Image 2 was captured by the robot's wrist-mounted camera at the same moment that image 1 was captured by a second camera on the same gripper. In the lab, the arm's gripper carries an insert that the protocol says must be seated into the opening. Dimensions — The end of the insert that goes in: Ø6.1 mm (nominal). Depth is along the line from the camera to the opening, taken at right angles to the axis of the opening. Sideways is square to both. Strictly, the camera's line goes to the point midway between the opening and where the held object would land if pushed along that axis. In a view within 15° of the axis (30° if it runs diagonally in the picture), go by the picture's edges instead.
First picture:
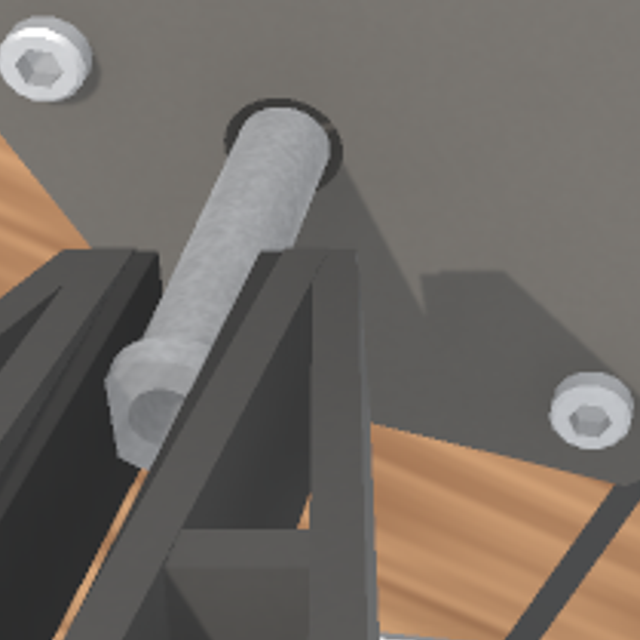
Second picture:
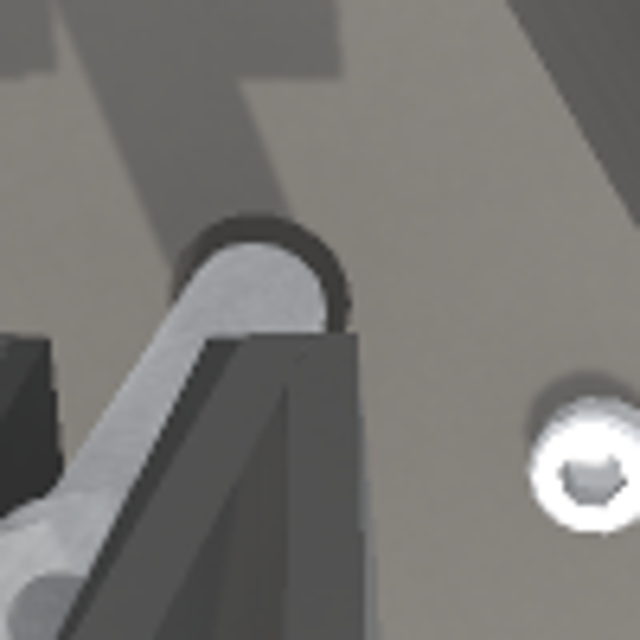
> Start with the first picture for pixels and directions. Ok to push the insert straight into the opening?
Yes. It's lined up and straight, so push it straight in.
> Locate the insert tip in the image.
[284, 144]
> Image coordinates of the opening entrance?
[283, 147]
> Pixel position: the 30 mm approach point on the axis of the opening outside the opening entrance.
[136, 485]
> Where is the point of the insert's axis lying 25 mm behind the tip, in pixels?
[165, 416]
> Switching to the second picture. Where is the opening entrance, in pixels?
[260, 299]
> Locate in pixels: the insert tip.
[256, 308]
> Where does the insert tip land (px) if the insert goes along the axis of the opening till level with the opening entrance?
[257, 306]
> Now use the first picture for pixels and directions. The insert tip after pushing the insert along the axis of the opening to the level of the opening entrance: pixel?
[285, 143]
